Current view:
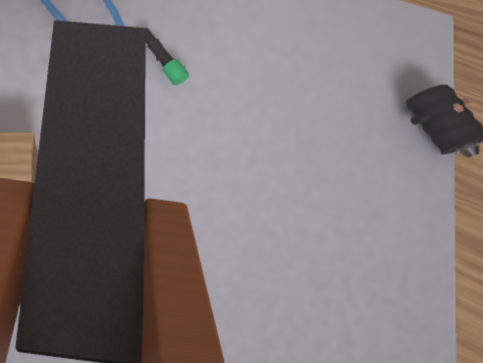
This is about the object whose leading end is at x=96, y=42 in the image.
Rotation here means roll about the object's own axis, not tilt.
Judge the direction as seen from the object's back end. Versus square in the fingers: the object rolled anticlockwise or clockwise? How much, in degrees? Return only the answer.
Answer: Clockwise, 2°

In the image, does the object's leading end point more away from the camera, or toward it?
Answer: Away
